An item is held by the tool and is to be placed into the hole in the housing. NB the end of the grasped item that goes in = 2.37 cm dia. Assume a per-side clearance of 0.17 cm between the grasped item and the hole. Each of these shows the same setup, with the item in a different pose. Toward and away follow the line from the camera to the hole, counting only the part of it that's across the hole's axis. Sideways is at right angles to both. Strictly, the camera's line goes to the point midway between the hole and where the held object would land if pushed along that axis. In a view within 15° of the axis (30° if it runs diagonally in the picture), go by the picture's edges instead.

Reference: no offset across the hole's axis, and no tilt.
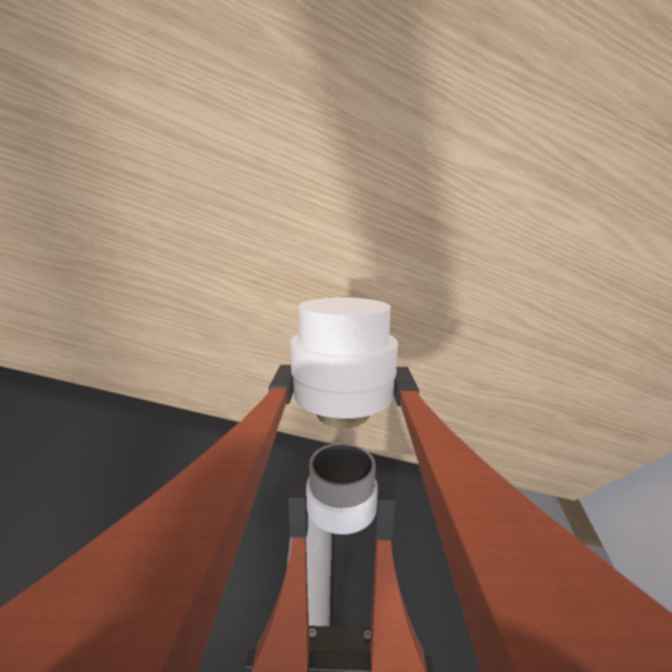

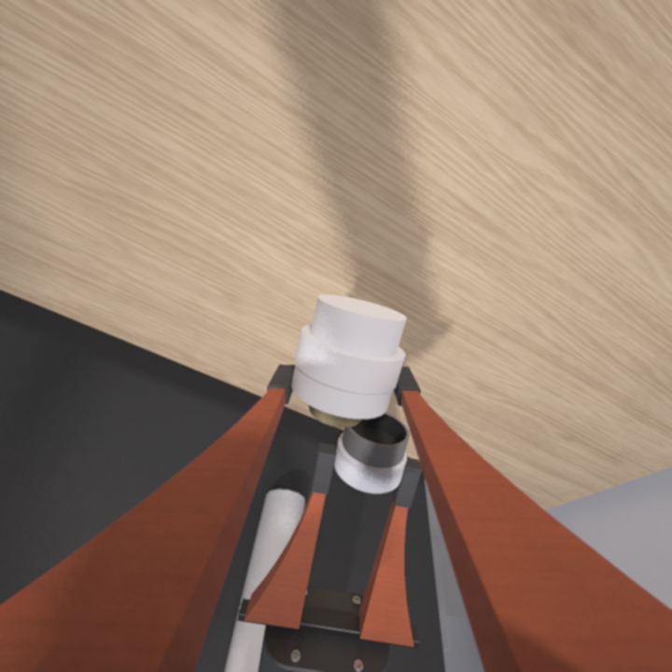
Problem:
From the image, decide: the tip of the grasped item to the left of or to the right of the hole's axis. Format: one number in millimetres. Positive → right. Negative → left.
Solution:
-19.7
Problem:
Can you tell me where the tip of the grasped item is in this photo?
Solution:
[334, 412]

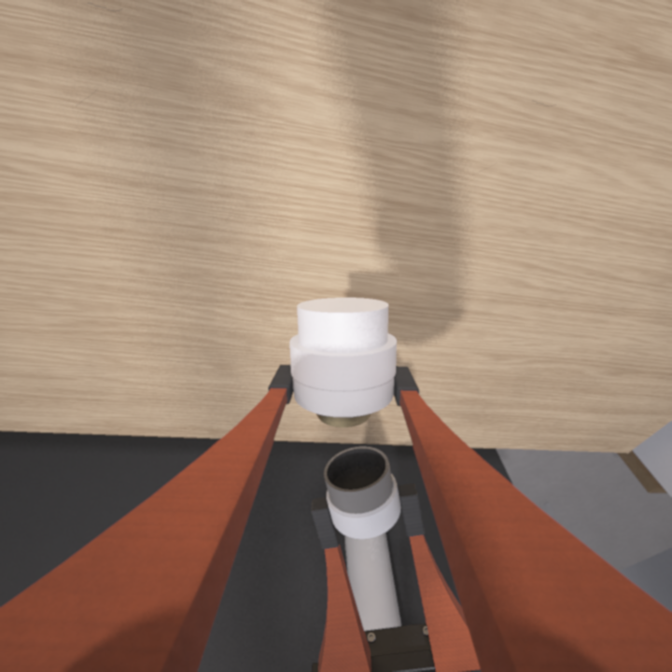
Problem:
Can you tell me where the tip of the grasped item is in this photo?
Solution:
[343, 413]

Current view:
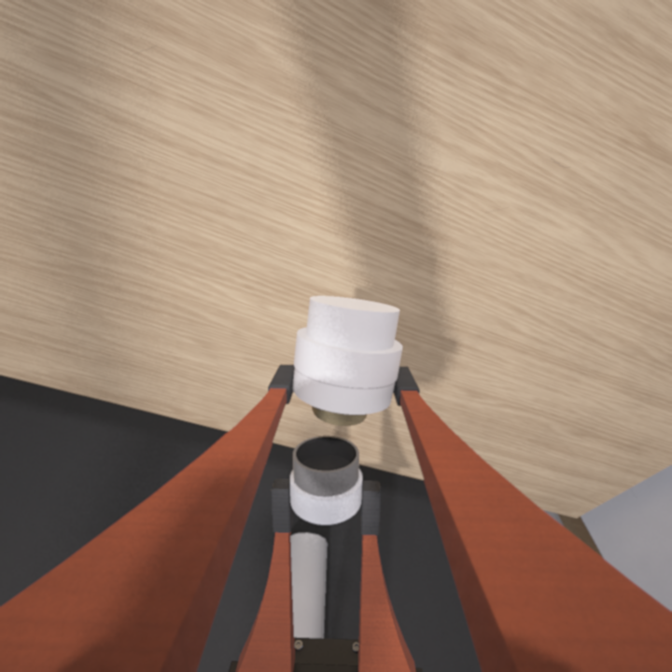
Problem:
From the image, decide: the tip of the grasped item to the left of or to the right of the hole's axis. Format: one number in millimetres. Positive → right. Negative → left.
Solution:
5.4
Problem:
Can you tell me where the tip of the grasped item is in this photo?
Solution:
[339, 412]

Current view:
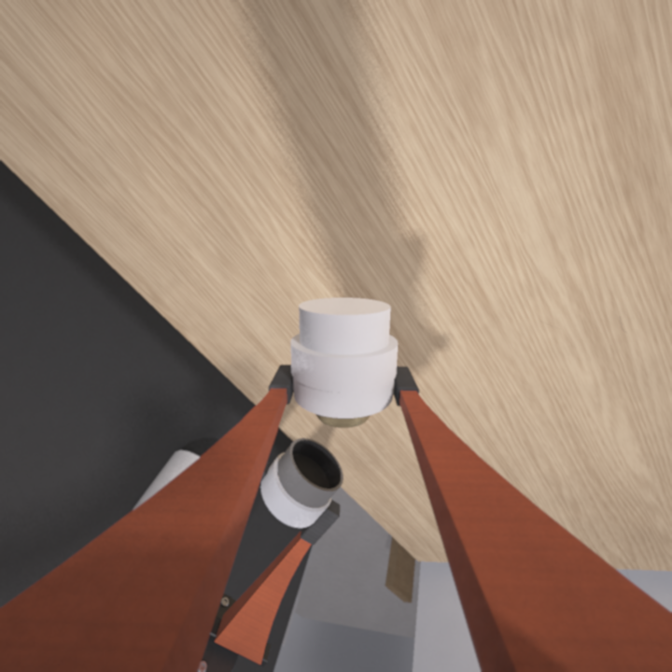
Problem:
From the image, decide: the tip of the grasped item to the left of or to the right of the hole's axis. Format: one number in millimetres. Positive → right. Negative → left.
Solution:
-4.8
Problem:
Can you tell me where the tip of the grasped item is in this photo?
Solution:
[343, 413]
